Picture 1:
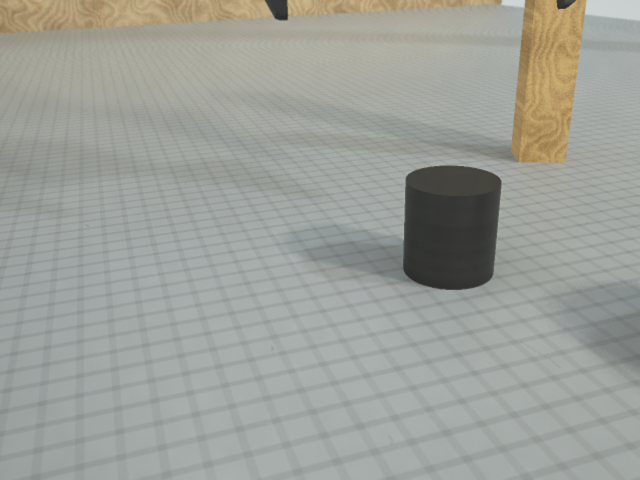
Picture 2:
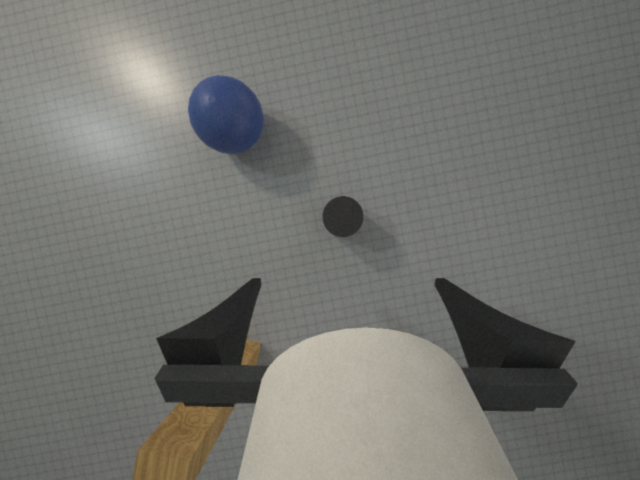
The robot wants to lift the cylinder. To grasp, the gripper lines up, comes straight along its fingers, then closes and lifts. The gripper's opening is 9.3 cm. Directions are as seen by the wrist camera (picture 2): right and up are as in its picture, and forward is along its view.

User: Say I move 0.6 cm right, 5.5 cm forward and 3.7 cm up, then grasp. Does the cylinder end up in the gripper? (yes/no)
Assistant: yes

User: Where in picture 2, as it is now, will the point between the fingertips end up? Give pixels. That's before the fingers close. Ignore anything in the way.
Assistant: [347, 220]

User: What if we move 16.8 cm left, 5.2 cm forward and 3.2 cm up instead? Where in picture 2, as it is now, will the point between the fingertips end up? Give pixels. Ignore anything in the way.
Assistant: [111, 226]

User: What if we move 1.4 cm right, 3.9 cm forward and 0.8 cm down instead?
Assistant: [361, 284]
